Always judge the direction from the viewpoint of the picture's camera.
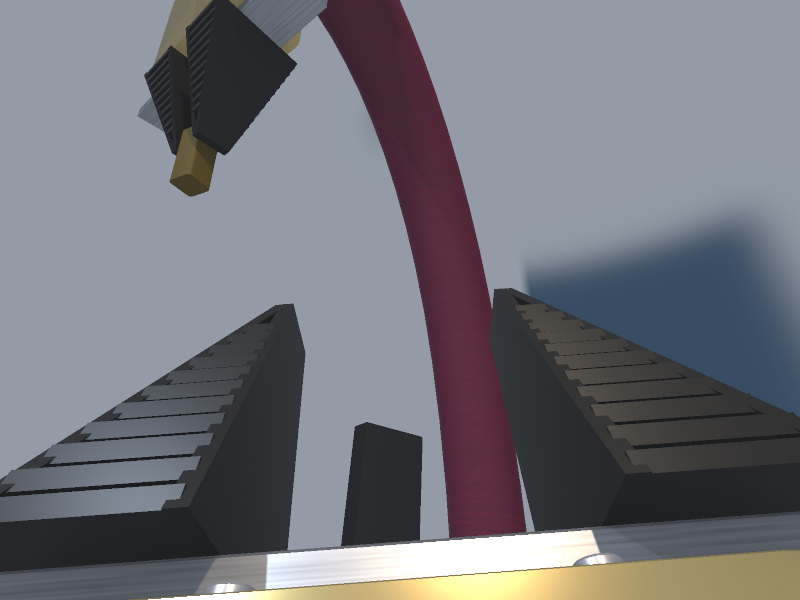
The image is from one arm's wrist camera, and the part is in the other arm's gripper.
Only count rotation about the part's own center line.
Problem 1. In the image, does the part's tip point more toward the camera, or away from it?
Toward
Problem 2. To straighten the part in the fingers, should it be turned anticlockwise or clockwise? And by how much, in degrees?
Anticlockwise, 14.2 degrees
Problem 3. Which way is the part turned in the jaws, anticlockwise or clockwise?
Clockwise
